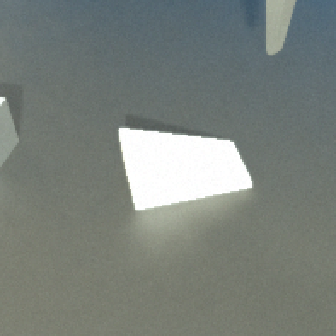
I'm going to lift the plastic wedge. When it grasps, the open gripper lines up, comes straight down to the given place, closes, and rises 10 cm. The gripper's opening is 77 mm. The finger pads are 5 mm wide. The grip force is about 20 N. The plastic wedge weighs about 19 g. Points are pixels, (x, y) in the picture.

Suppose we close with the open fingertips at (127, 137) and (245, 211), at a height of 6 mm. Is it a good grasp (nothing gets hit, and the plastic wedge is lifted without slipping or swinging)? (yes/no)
yes
